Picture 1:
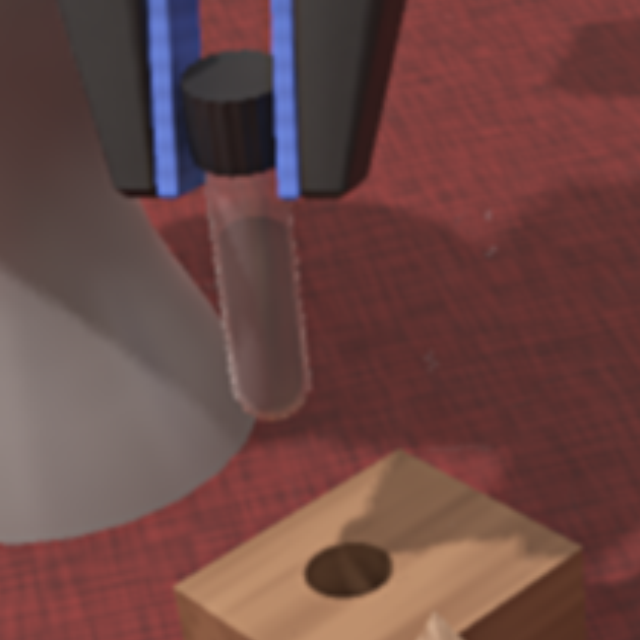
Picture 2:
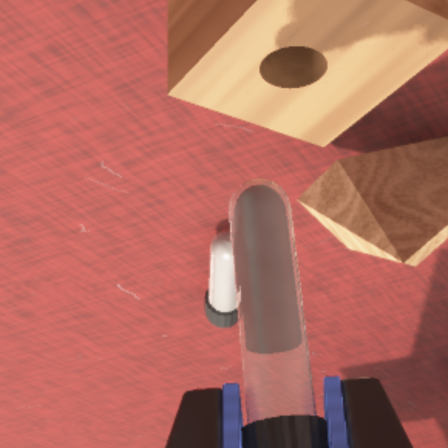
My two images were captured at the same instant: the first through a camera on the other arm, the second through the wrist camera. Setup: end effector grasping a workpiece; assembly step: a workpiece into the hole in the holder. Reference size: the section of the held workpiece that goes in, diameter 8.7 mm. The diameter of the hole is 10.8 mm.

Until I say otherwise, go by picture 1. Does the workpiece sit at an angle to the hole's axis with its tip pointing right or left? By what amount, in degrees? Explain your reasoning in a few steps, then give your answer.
Tip at (274, 411)
30 mm back along its center line: (246, 184)
If it were straight, that would be at (239, 175)
The difference has a component of 6.2 px right
At about 9.53 px/mm, that's 6.2 / 9.53 = 0.7 mm
Its rear end leans asin(0.7 / 30) = 1° that way, so its tip points left
So: 1° left
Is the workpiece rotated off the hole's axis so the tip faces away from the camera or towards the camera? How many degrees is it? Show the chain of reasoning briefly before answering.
If it were straight, the workpiece would be seen about 57° from end-on
It's seen about 53° from end-on
Its rear end leans 57 - 53 = 4° towards the camera, so its tip points away from the camera
So: 4° away
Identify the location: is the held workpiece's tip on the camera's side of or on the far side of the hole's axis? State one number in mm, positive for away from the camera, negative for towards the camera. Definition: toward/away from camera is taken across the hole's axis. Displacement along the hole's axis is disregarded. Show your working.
Picture 1: tip at (274, 411), hole at (348, 569)
Picture 2: tip at (256, 182), hole at (293, 67)
Let g be the gap along the axis, d the offset away from picture 1's camera, and s the offset to the right in picture 1
s ≈ -6.0 mm
In picture 1 it looks 19.0 mm out along the axis: 0.79 g + 0.61 d + 0.01 s = 19.0
In picture 2 it looks 15.8 mm out along the axis: 0.79 g - 0.59 d - 0.16 s = 15.8
Solving: g = 21.4 mm, d = 3.5 mm
So: 3.5
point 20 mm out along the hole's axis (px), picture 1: (330, 431)
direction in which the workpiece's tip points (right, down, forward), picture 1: [0.08, 0.76, 0.64]
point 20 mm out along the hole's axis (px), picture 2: (303, 176)
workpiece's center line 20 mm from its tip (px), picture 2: (271, 316)
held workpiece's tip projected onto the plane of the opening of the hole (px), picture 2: (249, 64)
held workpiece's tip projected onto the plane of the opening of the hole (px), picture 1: (296, 558)
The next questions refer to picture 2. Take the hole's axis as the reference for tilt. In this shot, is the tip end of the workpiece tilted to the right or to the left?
It's tilted to the left.
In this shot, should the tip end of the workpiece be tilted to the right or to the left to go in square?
It should be tilted to the right.
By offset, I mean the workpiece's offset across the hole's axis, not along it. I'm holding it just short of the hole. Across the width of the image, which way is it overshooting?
To the left.
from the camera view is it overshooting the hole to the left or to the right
to the left
